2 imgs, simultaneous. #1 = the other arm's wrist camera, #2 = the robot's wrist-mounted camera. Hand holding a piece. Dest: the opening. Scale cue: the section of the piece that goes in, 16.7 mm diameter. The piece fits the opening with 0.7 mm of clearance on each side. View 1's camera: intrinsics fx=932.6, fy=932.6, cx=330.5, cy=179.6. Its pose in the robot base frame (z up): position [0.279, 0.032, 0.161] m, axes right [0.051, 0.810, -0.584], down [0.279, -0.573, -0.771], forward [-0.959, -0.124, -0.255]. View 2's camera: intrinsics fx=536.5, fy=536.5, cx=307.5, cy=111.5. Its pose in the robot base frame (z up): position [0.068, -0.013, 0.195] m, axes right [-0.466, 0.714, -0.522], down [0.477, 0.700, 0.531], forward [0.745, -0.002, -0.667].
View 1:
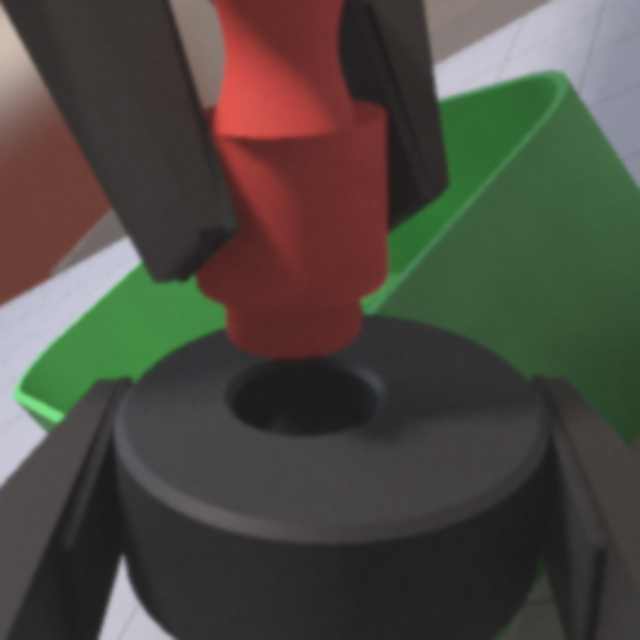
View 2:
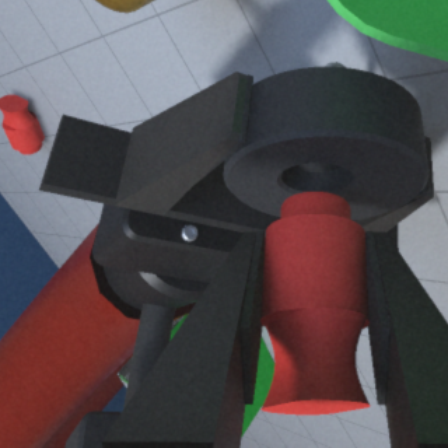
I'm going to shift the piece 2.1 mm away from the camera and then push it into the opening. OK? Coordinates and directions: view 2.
No. Swing the piece's rear end 2° away from the camera, pivoting on its tip. Then make that move, and guide it straight in.
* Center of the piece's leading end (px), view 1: [294, 329]
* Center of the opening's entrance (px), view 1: [305, 392]
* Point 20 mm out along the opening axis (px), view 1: [303, 239]
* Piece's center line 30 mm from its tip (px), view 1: [284, 86]
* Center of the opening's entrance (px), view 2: [316, 181]
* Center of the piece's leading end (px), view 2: [315, 206]
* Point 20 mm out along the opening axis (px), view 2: [316, 260]
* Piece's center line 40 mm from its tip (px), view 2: [313, 393]
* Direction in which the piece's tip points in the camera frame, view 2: [0.02, -0.82, 0.57]
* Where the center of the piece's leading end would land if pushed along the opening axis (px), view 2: [315, 177]
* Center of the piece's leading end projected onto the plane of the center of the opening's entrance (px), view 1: [295, 386]
